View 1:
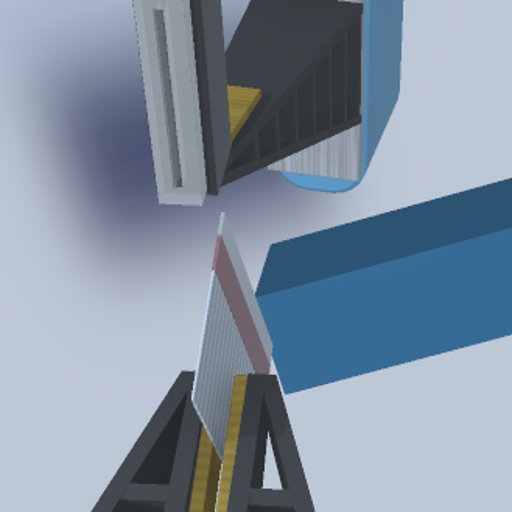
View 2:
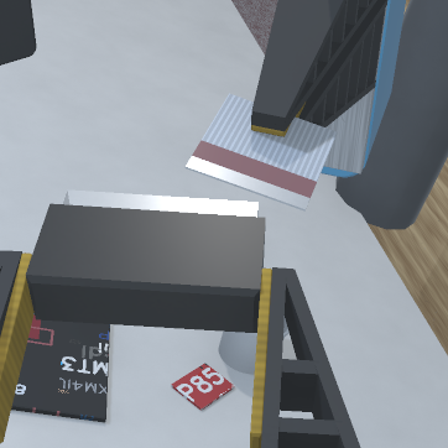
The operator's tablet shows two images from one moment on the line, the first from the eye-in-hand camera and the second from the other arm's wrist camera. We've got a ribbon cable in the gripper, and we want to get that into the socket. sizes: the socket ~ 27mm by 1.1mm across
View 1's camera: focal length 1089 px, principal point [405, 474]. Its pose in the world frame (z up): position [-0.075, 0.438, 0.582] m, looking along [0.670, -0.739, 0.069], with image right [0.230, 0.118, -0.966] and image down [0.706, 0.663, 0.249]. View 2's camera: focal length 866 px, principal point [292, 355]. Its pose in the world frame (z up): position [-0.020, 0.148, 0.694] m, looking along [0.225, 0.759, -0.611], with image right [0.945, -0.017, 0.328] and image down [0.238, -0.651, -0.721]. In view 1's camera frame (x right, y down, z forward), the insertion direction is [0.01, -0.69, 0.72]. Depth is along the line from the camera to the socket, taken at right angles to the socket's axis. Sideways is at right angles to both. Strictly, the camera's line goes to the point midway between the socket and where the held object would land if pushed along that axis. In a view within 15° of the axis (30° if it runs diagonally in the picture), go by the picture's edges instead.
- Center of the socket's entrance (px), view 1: [169, 104]
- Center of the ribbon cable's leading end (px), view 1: [248, 283]
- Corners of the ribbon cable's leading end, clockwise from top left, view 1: [222, 215], [226, 215], [271, 342], [268, 342]
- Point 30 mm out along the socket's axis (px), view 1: [129, 210]
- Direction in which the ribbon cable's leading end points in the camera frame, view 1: [0.02, -0.84, 0.54]
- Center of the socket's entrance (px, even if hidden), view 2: [164, 211]
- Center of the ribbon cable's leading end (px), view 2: [245, 188]
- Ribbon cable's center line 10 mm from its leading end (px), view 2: [258, 161]
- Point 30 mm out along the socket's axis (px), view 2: [183, 115]
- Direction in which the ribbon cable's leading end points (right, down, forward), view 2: [-0.26, 0.71, -0.66]
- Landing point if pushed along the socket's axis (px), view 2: [236, 275]
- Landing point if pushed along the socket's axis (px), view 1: [268, 187]

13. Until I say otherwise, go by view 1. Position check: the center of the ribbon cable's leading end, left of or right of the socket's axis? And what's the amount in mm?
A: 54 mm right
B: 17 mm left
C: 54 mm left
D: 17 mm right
D

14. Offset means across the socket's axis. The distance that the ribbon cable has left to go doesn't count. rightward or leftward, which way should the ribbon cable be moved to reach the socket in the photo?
leftward

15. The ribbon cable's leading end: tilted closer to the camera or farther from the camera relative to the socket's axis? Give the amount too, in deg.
13 degrees closer

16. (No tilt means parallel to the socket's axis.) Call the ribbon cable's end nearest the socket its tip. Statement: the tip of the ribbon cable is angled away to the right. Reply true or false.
false

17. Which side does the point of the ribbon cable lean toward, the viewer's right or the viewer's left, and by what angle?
The viewer's left, 4°

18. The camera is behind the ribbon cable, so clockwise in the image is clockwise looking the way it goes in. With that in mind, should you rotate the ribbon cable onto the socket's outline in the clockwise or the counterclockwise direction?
Rotate it in the clockwise direction.

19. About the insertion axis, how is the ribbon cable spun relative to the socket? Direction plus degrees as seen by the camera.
CCW 10°

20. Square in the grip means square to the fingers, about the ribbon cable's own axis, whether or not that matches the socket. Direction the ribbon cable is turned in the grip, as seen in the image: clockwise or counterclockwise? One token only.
counterclockwise

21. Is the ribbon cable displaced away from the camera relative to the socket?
Yes
